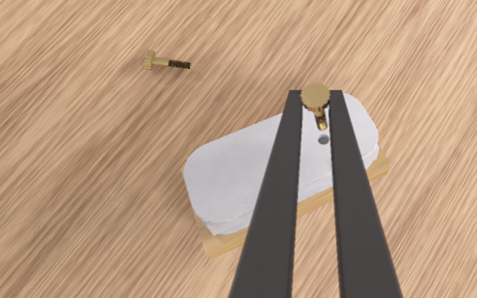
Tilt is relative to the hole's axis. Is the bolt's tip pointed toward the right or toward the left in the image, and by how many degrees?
Toward the right, 7°

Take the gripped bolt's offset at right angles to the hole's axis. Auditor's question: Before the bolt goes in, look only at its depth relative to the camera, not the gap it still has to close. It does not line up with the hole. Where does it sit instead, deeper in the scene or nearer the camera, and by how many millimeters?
Nearer the camera, 1.8 mm
